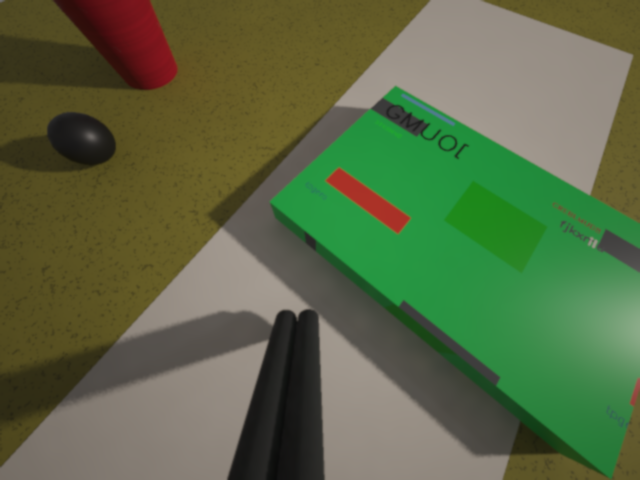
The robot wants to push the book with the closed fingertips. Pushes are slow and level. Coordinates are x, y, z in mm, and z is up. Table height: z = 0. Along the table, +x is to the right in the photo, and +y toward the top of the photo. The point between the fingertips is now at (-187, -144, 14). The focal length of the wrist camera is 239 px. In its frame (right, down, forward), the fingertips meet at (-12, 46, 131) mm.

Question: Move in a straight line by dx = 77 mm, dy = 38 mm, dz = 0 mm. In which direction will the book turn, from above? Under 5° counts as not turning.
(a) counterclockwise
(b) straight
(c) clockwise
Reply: b

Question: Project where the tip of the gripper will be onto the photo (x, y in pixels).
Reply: (425, 257)

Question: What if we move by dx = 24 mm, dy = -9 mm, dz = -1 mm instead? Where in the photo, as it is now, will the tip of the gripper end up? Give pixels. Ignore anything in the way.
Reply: (342, 340)

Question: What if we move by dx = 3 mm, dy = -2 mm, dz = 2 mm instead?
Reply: (302, 327)

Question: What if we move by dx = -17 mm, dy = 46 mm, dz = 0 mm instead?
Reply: (273, 244)
